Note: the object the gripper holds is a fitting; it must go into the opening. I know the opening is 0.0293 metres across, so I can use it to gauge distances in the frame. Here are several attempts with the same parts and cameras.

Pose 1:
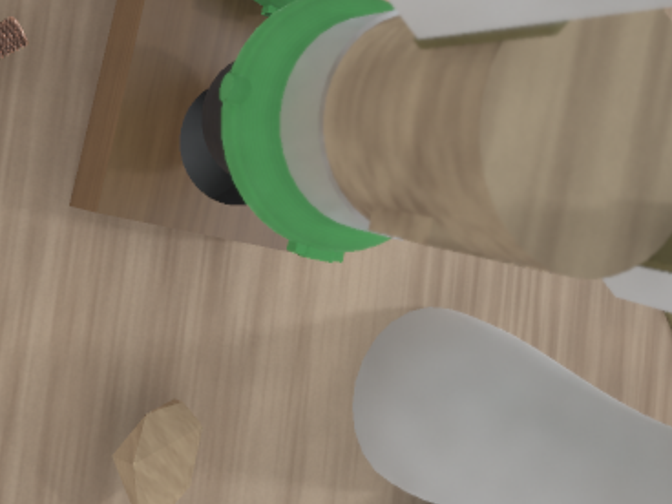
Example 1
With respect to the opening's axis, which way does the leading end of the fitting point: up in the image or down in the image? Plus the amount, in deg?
Up, 3°
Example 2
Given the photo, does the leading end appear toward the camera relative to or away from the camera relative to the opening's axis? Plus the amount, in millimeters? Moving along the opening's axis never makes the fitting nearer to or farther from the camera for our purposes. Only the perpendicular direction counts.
Toward, 1.8 mm
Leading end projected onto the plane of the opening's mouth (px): (230, 121)
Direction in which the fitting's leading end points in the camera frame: [-0.38, -0.02, 0.93]

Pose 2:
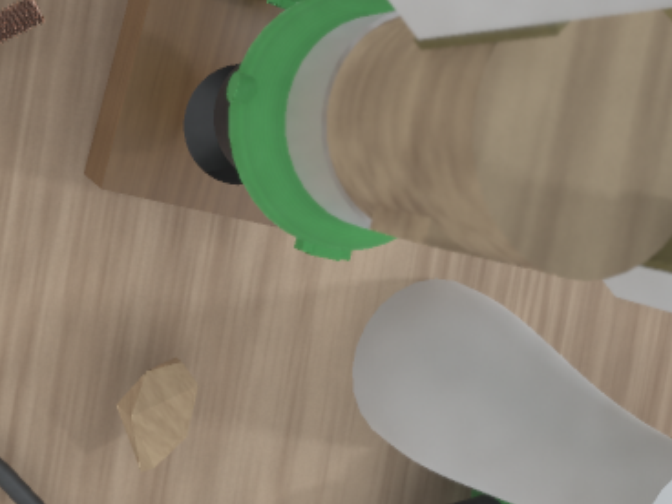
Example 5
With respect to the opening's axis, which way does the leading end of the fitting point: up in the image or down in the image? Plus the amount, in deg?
Down, 3°
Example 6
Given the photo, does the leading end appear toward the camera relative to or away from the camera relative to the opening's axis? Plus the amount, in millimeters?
Toward, 1.4 mm
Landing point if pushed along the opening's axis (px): (239, 111)
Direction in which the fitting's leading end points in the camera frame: [-0.35, -0.03, 0.94]

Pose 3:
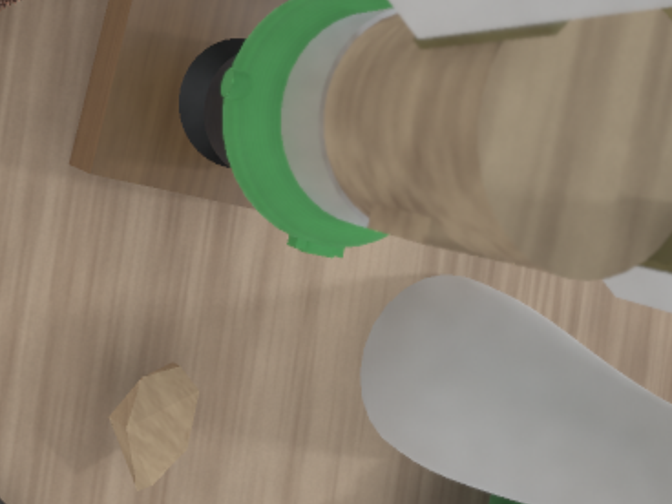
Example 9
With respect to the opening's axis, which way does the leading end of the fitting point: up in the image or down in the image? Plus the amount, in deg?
0°
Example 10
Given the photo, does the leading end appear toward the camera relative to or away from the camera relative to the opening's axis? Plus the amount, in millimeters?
Away, 1.7 mm
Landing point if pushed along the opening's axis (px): (248, 112)
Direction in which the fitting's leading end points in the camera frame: [-0.37, -0.04, 0.93]

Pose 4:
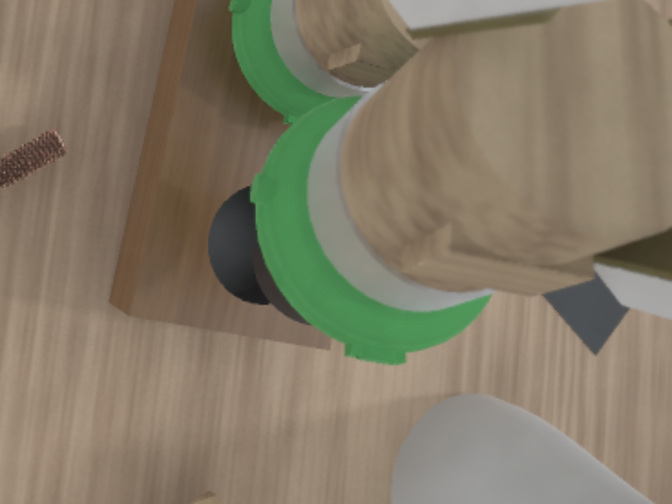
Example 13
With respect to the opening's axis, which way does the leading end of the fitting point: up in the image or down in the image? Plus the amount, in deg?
Down, 15°
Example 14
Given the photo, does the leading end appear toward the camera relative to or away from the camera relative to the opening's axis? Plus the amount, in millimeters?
Away, 0.9 mm
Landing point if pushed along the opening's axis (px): (267, 252)
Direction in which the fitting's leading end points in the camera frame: [-0.25, 0.35, 0.90]
